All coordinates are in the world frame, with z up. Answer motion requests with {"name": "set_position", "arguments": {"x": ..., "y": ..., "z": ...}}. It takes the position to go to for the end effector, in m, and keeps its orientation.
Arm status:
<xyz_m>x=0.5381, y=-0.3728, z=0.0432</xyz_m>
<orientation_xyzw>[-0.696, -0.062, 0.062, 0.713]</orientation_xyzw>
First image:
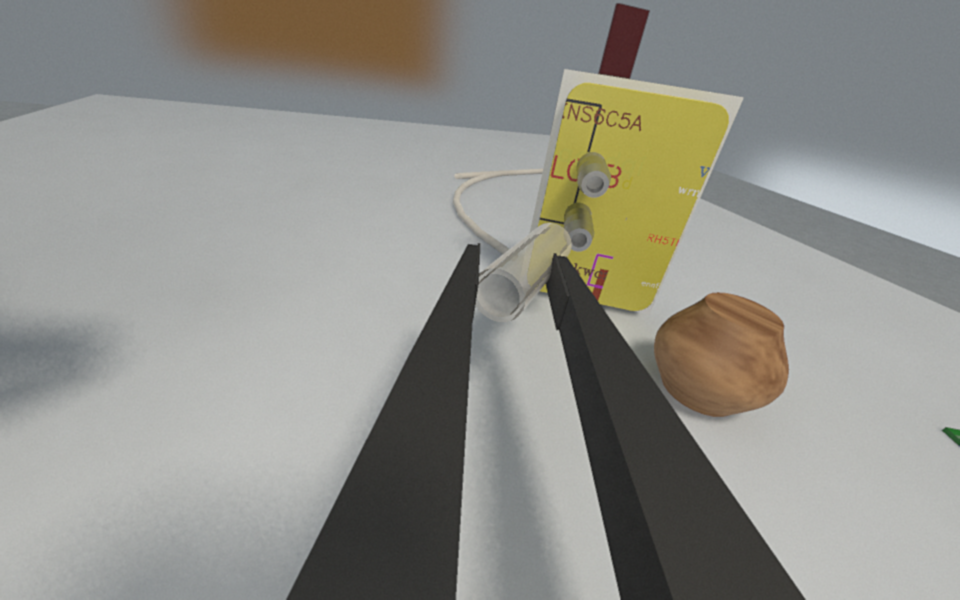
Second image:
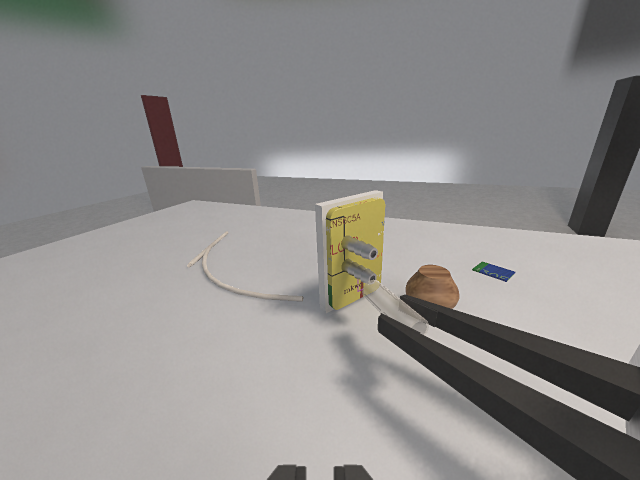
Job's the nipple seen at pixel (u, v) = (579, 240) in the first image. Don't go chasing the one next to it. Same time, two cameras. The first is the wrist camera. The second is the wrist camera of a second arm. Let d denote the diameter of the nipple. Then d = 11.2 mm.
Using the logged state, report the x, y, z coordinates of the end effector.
x=0.5381, y=-0.3728, z=0.0432
